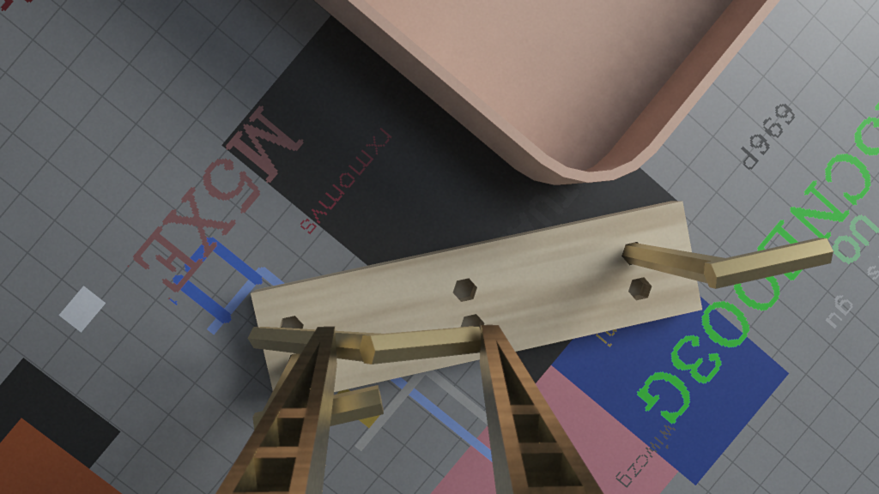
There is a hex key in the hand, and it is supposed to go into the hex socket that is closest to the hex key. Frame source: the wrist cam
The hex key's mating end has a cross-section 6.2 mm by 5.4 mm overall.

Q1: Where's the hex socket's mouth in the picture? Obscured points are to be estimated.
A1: (291, 327)
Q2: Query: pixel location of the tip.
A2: (258, 337)
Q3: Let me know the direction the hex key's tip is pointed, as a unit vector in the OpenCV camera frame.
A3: [-0.56, 0.06, 0.83]
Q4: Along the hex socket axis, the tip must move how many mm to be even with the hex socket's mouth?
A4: Unclear when looking along the axis: about 0 to 14 mm. A side view would help.
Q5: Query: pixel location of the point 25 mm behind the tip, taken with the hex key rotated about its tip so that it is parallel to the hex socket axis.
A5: (242, 356)
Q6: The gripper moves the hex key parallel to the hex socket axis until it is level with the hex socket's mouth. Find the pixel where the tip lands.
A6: (264, 330)
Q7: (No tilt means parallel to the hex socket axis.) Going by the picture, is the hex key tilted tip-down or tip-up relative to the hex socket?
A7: tip-down
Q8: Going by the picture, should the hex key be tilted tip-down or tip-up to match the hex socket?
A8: tip-up
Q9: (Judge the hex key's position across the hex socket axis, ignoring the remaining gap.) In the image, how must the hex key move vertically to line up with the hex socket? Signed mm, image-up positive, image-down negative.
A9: +0.7 mm
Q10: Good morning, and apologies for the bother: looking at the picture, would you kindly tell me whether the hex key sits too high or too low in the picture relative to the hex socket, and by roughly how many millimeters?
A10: Too low, by 0.7 mm
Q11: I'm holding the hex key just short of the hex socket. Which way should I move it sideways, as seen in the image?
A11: Right.
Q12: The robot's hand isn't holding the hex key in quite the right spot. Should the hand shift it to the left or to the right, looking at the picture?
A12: It should shift it to the right.
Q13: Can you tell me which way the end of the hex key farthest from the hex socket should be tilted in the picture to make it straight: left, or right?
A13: Left
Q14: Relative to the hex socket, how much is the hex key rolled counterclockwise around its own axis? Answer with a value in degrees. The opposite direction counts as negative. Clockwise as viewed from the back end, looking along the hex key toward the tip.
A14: -12
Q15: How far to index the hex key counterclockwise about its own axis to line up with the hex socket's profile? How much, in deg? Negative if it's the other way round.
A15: 12
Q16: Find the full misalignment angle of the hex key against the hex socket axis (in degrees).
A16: 30
